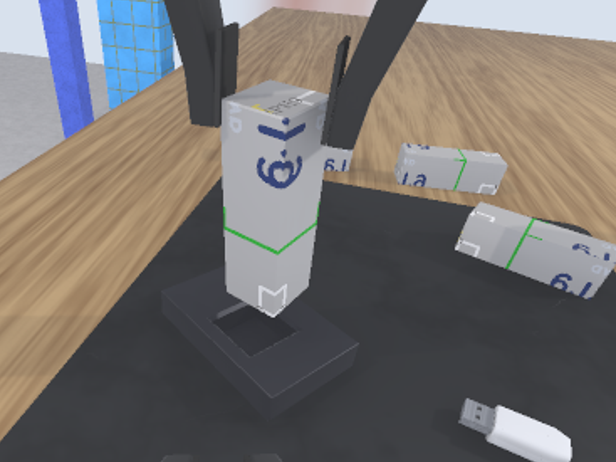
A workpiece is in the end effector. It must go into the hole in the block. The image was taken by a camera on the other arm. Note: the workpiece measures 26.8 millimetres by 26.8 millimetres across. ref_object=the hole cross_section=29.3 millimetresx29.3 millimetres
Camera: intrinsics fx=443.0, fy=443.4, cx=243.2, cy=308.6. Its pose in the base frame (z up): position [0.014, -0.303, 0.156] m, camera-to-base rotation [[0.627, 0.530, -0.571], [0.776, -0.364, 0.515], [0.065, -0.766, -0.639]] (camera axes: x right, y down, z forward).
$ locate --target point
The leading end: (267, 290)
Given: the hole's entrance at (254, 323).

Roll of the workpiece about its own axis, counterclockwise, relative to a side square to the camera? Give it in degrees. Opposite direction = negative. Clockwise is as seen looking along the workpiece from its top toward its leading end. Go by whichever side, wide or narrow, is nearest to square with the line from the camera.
-36

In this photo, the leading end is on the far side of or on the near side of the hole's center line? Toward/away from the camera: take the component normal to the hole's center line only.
far side

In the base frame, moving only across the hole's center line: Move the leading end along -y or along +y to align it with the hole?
-y

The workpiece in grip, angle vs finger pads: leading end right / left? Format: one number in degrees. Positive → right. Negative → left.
+2

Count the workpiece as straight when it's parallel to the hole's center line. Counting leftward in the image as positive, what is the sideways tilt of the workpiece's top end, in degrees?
3°

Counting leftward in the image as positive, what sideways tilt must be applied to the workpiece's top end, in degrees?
-3°

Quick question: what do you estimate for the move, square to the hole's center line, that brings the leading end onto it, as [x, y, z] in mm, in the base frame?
[-0.1, -5.7, 0.0]

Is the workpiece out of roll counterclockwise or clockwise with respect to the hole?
counterclockwise

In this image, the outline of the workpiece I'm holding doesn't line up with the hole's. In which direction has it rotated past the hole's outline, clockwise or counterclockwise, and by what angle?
Counterclockwise, 12°.

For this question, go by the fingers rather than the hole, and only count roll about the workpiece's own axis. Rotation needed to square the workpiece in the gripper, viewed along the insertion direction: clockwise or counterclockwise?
Counterclockwise

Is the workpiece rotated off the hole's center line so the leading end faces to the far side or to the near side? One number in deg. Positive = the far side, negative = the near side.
+4

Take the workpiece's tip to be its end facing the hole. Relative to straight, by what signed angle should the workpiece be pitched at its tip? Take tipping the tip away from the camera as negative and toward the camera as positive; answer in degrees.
+4°

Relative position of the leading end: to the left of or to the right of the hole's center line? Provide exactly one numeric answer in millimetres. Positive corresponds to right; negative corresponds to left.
+4

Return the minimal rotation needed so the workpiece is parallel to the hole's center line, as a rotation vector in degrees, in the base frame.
[-5, -1, 0]
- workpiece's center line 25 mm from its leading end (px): (269, 245)
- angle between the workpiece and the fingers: 5°
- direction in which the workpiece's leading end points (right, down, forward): [0.00, 0.72, 0.69]
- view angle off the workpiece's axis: 49°
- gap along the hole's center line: 18 mm
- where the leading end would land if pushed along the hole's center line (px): (263, 319)
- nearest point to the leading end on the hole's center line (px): (257, 294)
